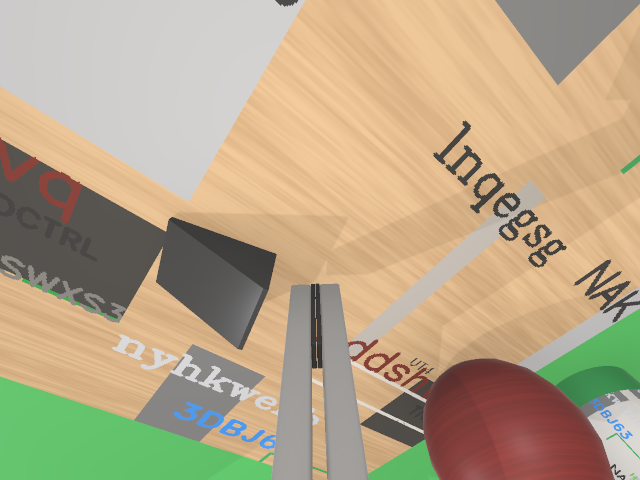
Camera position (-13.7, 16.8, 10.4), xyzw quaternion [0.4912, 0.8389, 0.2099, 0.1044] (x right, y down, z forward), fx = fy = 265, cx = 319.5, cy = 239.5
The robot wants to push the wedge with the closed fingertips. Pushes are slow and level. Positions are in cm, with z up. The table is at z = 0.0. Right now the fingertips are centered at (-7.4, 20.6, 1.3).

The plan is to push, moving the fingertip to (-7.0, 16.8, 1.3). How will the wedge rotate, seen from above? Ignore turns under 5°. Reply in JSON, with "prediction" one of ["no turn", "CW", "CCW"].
{"prediction": "CCW"}

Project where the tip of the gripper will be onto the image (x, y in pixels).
(229, 266)

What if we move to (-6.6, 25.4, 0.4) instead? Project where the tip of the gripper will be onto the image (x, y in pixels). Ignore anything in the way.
(390, 330)

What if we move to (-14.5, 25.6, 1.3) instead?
(524, 213)
